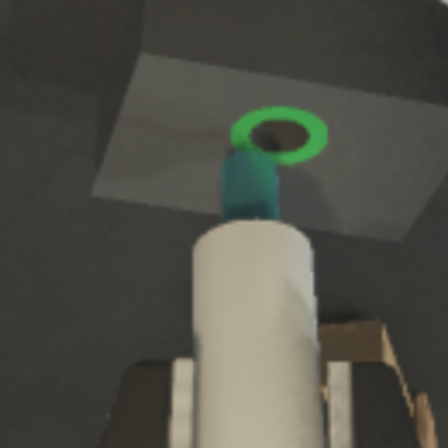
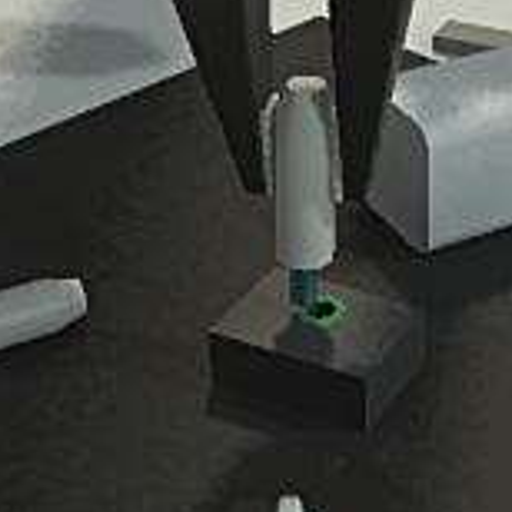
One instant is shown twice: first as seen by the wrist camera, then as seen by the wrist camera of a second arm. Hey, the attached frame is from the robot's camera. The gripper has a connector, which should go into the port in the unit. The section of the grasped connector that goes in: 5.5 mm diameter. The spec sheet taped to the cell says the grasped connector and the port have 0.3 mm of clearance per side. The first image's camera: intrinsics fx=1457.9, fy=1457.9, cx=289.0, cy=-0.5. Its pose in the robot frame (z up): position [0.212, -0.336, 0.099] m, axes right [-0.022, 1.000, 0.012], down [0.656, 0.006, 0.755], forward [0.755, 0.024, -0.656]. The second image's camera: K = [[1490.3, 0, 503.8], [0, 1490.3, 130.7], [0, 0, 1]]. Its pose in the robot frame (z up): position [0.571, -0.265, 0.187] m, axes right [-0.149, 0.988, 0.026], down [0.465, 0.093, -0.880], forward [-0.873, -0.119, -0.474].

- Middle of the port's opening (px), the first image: [279, 136]
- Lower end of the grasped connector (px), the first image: [248, 161]
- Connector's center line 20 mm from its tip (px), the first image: [255, 337]
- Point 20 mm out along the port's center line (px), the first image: [280, 313]
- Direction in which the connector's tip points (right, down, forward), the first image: [-0.05, -0.73, 0.68]
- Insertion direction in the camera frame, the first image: [-0.01, -0.75, 0.66]
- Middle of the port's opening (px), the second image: [320, 309]
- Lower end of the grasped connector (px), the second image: [303, 302]
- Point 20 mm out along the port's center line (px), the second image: [317, 225]
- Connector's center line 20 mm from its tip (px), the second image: [304, 215]
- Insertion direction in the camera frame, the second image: [-0.03, 0.88, 0.47]
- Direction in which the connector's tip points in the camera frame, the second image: [-0.07, 0.89, 0.44]
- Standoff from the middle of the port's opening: 2.3 mm
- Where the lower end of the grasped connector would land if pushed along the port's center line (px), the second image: [304, 311]
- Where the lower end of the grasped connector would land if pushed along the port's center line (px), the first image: [248, 142]
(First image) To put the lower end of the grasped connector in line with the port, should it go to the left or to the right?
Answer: Right
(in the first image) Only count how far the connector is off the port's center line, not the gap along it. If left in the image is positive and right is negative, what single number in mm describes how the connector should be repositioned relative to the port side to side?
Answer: -3.1 mm
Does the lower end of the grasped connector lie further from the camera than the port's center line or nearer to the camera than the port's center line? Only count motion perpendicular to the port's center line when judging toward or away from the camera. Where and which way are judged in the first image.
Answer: Further
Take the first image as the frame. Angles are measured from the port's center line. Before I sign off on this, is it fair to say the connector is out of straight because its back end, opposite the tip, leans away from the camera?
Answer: No
